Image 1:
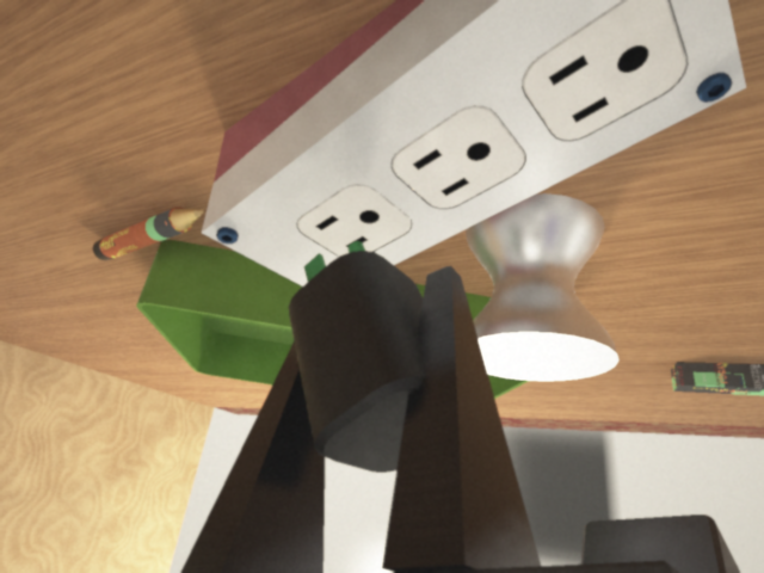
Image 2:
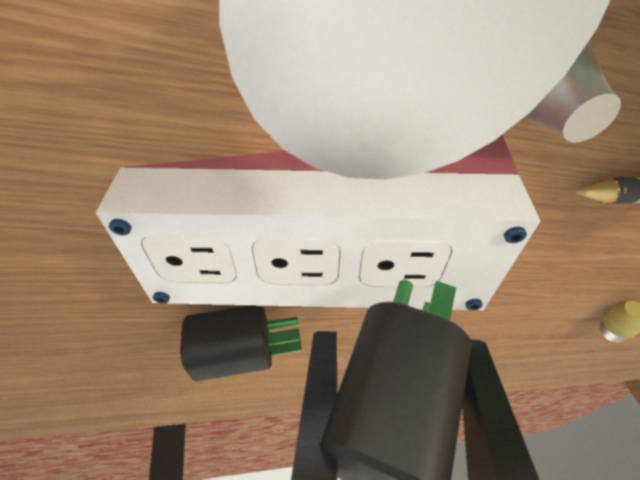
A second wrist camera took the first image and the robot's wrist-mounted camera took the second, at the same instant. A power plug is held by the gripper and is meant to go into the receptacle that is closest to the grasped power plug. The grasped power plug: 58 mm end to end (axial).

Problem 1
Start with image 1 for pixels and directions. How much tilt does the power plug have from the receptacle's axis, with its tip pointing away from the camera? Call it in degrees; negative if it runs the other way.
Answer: 15
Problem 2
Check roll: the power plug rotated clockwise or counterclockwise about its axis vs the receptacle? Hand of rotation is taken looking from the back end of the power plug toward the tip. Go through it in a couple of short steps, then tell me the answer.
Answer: Across its tip, its midline runs from (320, 276) to (361, 241)
Matched to the receptacle, that would run from (322, 277) to (360, 240)
So it's rolled about 3° clockwise
=> Clockwise
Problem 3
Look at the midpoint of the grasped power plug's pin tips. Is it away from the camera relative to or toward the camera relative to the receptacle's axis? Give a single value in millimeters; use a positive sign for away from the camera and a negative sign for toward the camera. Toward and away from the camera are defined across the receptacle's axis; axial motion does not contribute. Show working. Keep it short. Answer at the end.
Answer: Image 1: tip at (340, 259), receptacle at (354, 225)
Image 2: tip at (424, 289), receptacle at (403, 265)
Let g be the gap along the axis, d the offset away from image 1's camera, and s the offset to the right in image 1
s ≈ -3.8 mm
In image 1 it looks 9.8 mm out along the axis: 0.76 g + 0.65 d + 0.01 s = 9.8
In image 2 it looks 8.4 mm out along the axis: 0.81 g - 0.3 d - 0.5 s = 8.4
Solving: g = 9.5 mm, d = 4.0 mm
=> 4.0
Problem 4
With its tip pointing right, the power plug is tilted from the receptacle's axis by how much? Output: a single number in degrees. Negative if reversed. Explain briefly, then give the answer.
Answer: Tip at (340, 259)
50 mm back along its center line: (390, 403)
If it were straight, that would be at (334, 433)
The difference has a component of 53.6 px right
At about 4.45 px/mm, that's 53.6 / 4.45 = 12.0 mm
Its back end leans asin(12.0 / 50) = 14° that way, so its tip points left
=> -14
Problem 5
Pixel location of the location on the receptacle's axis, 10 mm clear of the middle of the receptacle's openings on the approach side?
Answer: (354, 252)
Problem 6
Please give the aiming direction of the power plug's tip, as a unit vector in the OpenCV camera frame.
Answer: [-0.28, -0.66, 0.69]
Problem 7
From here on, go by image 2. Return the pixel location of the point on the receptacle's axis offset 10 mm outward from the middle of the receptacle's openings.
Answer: (406, 290)
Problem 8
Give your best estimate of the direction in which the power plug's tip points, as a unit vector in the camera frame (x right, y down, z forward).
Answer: [0.36, -0.71, 0.60]
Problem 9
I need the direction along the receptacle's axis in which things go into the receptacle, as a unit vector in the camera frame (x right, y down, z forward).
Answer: [0.02, -0.76, 0.64]
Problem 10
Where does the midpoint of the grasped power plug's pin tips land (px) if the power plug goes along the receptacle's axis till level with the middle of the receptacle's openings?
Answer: (419, 265)
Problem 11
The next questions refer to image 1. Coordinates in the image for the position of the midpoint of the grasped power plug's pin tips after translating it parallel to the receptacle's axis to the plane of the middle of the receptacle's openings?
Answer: (341, 234)
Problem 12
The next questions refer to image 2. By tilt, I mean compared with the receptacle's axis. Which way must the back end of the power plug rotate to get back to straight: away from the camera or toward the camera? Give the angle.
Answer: Away from the camera, 6°
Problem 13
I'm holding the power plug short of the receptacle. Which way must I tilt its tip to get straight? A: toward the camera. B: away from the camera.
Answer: A
